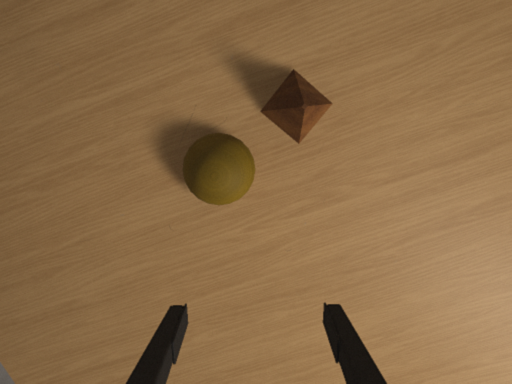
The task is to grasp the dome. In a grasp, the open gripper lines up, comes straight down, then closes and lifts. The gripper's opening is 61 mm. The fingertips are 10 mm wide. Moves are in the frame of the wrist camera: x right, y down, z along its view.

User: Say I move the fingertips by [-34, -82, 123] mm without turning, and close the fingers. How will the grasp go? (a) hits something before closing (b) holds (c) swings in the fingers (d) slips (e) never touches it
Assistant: d

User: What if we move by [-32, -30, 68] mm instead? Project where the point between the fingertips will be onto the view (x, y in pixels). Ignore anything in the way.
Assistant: [208, 228]

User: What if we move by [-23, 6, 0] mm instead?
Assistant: [204, 326]
